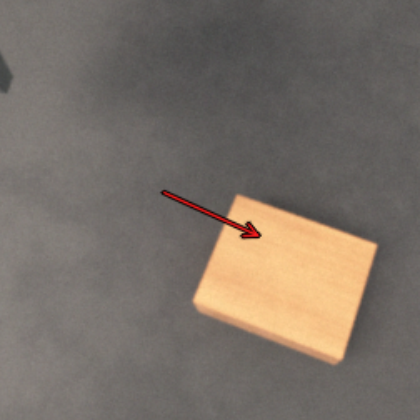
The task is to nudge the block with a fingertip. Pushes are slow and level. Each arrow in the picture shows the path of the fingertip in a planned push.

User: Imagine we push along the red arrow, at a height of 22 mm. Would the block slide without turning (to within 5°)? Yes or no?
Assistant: No

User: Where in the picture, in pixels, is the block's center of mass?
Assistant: (285, 279)

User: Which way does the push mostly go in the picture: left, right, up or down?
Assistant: right

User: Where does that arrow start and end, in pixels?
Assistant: From (163, 192) to (257, 235)
